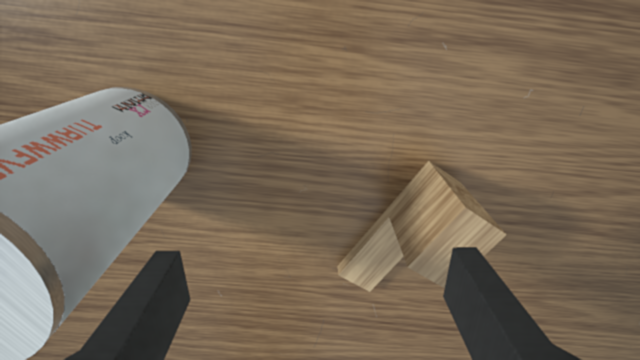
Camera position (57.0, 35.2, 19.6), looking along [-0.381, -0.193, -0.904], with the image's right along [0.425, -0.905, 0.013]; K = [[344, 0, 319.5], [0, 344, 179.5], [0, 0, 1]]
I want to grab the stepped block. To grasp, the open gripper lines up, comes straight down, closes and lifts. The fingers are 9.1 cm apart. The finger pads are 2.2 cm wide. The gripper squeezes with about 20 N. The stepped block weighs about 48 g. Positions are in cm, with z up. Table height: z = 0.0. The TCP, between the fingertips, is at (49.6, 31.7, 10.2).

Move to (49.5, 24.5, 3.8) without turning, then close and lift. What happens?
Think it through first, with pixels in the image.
Open fingertips: (351, 242) and (513, 240)
Their height above the table: 3.8 cm
Way in: clear.
The fingers overlap it by 2.0 cm from their tips.
Width at the pads: 3.9 cm
Once gripped, the pads press on it about 5° from head-on.
Weight: about 48 g
Center of mass: (425, 226), 0.1 cm horizontally from the middle of where it's gripped
The pads can hold that.
Answer: It's held firmly, and lifts cleanly.

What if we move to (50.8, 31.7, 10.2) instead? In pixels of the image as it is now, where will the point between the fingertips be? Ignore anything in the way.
(332, 249)

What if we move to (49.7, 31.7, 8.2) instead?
(317, 240)

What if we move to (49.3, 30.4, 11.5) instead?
(349, 323)

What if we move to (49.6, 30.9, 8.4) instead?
(334, 251)

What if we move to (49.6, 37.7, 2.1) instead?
(213, 134)

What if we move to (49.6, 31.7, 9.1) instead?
(316, 256)

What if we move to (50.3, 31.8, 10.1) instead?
(323, 259)

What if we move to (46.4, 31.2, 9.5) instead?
(296, 325)
